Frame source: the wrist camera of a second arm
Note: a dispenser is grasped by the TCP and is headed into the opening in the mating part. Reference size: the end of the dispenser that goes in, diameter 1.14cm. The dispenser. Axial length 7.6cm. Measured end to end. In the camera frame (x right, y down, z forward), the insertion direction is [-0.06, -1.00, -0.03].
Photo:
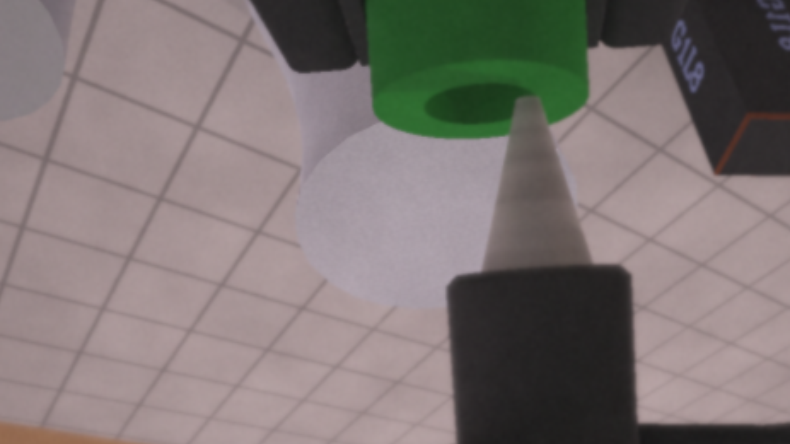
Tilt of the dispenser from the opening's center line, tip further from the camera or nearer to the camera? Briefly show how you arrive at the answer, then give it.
If it were straight, the dispenser would be seen about 71° from end-on
It's seen about 75° from end-on
Its back end leans 75 - 71 = 4° further from the camera, so its tip points nearer to the camera
So: Nearer

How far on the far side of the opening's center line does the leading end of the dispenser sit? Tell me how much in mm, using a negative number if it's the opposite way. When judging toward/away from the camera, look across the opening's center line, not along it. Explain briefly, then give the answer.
Tip at [527, 99], opening at [480, 105]
Gap along the axis ≈ 1.5 mm
Pushed straight in, it lands at [527, 83]
Its miss has a component of 17.4 px nearer to the camera
Scale that way ≈ 3.63 px/mm
Offset = 17.4 / 3.63 = 4.8 mm
So: -4.8

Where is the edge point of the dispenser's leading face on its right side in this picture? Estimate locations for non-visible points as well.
[539, 98]

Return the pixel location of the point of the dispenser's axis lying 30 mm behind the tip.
[544, 405]

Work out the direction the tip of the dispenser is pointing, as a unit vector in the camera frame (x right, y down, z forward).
[-0.06, -0.99, -0.11]

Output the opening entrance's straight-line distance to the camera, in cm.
8.4 cm

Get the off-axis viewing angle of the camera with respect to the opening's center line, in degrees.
71°

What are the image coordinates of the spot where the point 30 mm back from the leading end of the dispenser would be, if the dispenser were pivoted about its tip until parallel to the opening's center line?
[545, 407]

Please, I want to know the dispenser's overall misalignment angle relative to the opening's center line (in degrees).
5°
